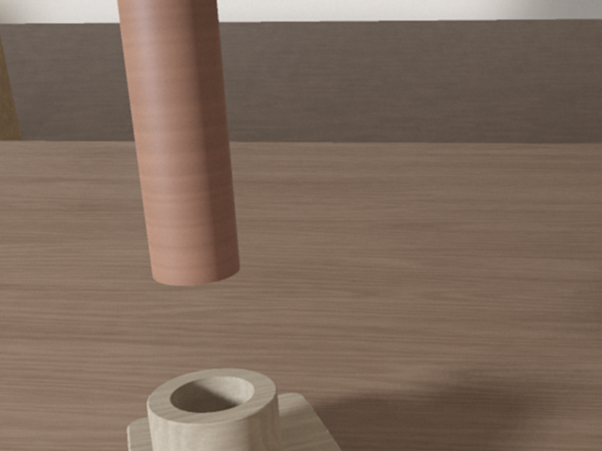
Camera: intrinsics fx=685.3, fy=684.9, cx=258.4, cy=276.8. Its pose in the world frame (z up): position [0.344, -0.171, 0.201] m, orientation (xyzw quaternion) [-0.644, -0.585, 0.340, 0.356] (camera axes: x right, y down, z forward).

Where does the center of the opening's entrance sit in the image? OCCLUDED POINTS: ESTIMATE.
(212, 393)

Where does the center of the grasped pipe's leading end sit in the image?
(196, 270)

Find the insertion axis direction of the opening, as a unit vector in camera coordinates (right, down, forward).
[0.08, 0.96, 0.26]

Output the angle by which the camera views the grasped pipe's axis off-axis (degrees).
72

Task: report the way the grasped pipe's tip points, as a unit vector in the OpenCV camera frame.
[0.07, 0.94, 0.32]

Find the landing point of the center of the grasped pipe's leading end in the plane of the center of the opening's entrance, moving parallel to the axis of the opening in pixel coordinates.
(211, 403)

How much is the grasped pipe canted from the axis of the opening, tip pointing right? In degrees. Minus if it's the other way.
0

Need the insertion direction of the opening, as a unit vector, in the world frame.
[0.28, 0.04, -0.96]

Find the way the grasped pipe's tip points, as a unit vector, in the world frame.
[0.22, 0.03, -0.98]

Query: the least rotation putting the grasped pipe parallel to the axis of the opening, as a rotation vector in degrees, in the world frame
[0, -4, 0]

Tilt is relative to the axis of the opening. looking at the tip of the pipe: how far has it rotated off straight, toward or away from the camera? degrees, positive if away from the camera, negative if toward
+4°

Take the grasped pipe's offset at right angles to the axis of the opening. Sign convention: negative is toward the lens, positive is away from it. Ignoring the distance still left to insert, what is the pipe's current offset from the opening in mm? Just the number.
-7

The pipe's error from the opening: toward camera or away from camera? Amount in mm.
Toward camera, 7 mm.

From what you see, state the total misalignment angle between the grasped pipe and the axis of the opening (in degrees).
4
